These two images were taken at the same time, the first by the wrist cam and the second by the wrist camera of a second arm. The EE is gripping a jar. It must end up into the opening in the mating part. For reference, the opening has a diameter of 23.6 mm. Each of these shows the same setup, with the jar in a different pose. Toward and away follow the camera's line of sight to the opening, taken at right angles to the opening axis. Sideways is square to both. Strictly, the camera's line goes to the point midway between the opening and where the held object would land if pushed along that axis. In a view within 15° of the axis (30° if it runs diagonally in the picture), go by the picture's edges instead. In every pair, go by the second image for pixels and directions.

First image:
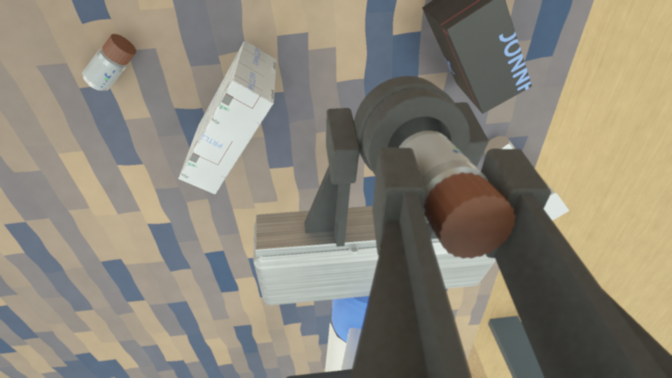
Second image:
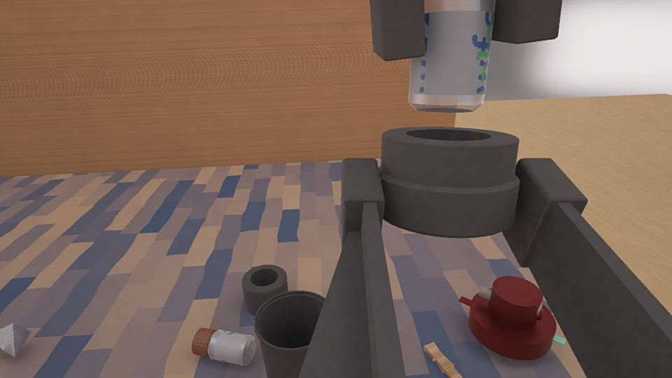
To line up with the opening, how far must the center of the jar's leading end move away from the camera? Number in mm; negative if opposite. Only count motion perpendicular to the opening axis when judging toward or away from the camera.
+0.5
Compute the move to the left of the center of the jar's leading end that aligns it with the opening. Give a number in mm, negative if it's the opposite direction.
-1.5
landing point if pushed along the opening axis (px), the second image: [442, 134]
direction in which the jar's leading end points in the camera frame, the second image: [-0.01, 0.96, 0.29]
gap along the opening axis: 6.9 mm

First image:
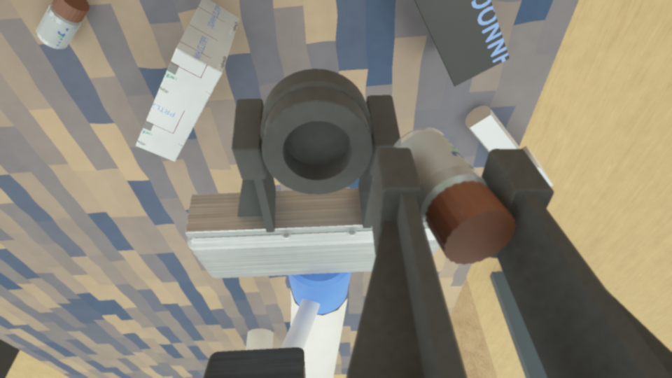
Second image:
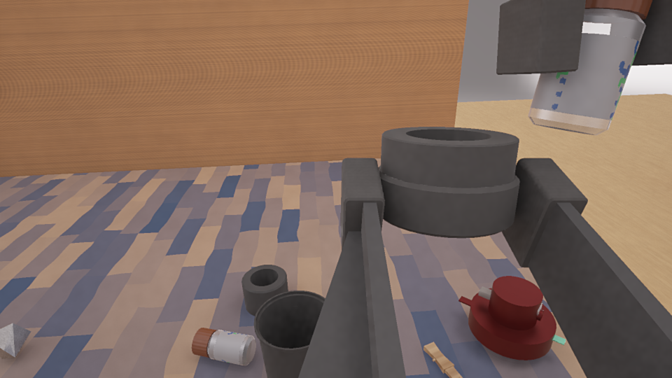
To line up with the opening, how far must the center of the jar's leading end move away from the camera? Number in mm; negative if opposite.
-14.2
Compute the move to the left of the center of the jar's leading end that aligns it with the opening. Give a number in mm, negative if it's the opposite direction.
+30.2
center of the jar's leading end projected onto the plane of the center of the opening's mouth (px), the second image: [563, 134]
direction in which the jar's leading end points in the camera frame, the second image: [-0.15, 0.95, 0.28]
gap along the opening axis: 1.4 mm

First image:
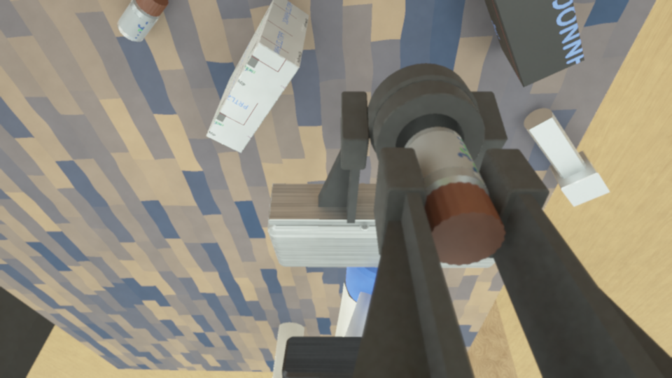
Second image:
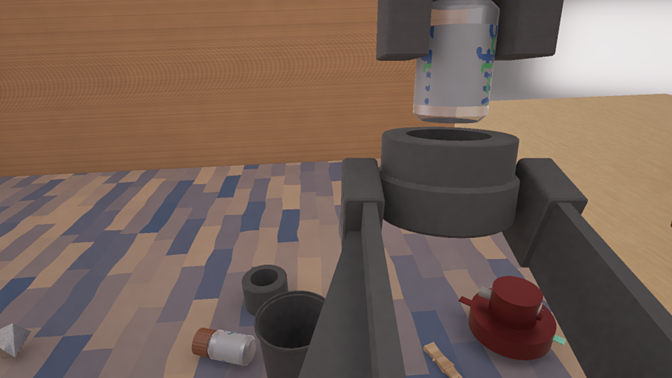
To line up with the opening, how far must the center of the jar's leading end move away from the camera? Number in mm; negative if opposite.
0.0
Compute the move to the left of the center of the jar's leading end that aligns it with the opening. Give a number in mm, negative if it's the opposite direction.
0.0
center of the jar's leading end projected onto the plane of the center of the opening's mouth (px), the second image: [447, 134]
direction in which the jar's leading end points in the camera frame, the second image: [0.00, 0.96, 0.28]
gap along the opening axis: 4.0 mm

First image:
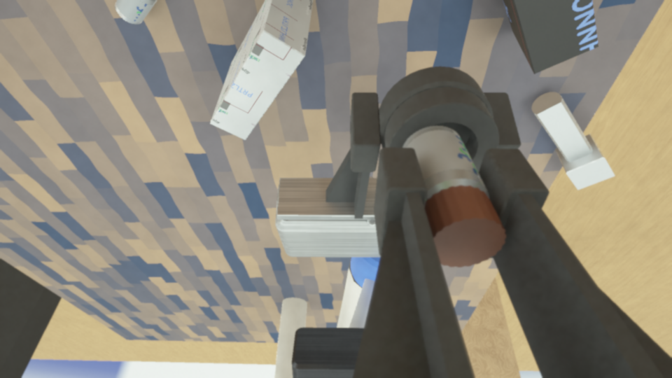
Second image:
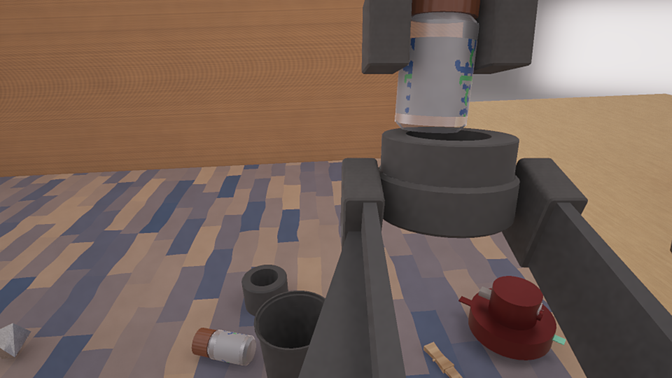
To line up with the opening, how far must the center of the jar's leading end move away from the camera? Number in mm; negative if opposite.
-0.8
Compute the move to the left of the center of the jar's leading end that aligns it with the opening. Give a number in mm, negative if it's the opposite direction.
-5.2
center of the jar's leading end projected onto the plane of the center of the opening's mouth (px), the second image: [428, 133]
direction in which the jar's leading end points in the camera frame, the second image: [-0.03, 0.96, 0.26]
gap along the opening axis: 1.0 mm

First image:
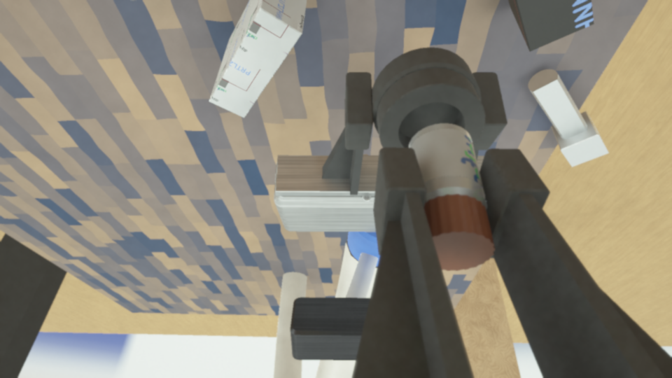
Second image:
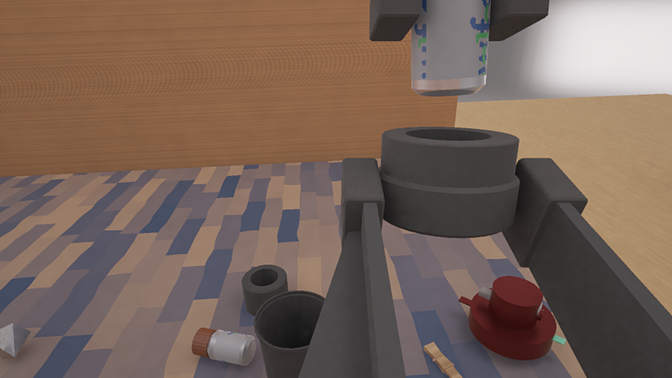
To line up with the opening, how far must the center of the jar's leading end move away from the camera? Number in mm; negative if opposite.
-3.2
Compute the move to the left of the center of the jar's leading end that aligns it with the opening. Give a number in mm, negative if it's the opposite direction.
-1.0
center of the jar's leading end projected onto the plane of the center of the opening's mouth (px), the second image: [443, 132]
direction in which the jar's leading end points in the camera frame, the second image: [0.08, 0.94, 0.33]
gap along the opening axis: 11.5 mm
